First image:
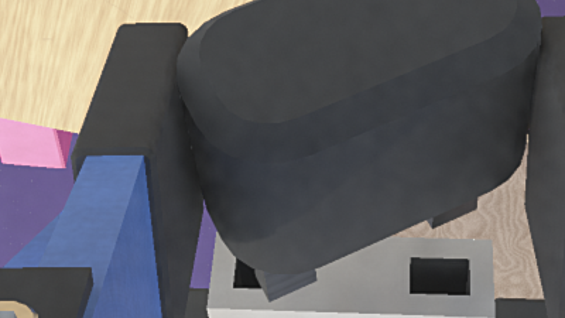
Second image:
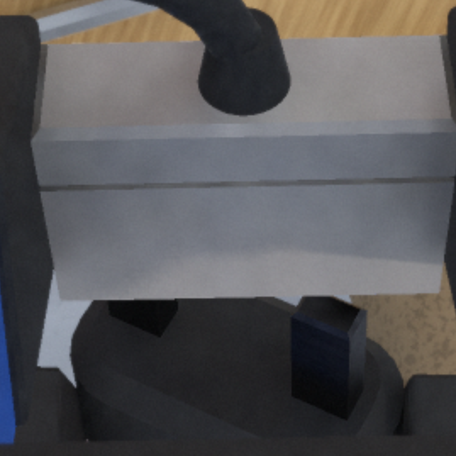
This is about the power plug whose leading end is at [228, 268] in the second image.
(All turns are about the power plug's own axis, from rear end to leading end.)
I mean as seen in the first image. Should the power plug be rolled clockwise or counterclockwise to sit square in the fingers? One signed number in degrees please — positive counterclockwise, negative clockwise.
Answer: -26
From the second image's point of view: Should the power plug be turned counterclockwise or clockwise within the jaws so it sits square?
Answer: Counterclockwise
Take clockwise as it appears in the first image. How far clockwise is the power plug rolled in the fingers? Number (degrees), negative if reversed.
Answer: -26
